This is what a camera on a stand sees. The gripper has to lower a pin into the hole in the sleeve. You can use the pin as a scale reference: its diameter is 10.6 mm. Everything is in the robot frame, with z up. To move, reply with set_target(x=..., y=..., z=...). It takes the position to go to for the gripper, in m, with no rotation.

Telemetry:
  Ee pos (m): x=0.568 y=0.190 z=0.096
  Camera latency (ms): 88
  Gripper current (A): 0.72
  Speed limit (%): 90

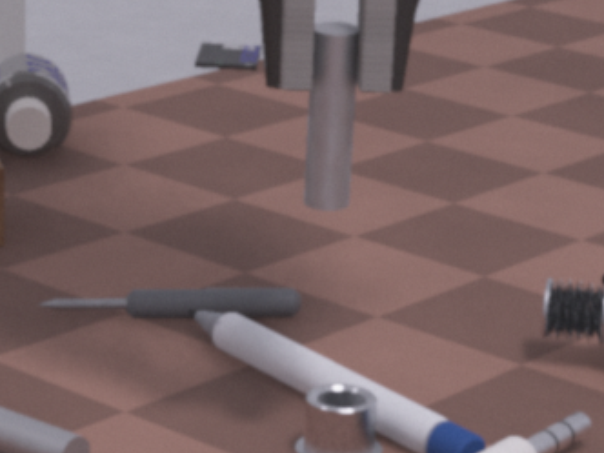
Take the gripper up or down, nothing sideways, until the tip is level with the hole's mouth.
set_target(x=0.568, y=0.190, z=0.046)

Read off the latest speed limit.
90%

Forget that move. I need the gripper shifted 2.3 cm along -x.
set_target(x=0.545, y=0.190, z=0.096)
